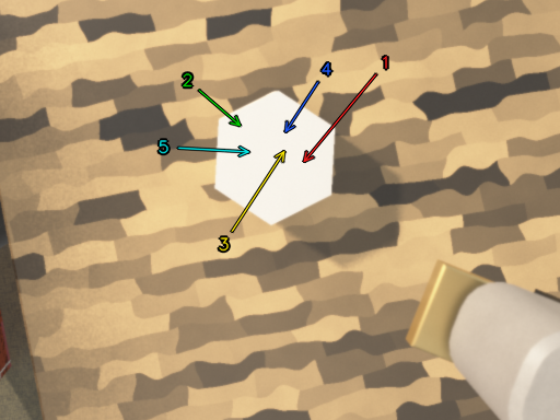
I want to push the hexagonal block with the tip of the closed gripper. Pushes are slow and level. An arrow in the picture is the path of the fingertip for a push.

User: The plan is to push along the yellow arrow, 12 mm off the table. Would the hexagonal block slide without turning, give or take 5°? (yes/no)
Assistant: no
